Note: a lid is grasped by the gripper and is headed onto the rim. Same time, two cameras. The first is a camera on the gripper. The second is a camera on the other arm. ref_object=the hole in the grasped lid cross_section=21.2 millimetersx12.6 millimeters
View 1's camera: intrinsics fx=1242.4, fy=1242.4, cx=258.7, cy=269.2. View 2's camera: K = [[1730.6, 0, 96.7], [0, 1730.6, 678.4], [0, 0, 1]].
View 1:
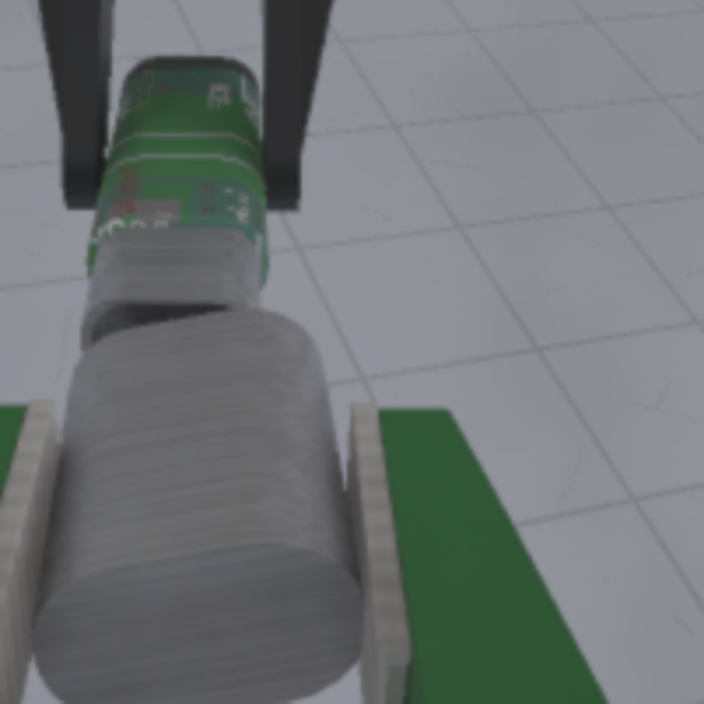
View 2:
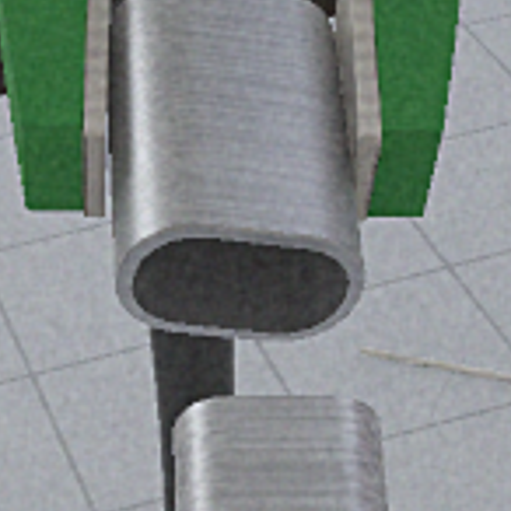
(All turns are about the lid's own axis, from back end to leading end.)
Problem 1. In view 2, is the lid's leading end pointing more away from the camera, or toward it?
Toward
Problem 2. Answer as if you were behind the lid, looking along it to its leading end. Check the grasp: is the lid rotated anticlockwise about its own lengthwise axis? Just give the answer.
Yes
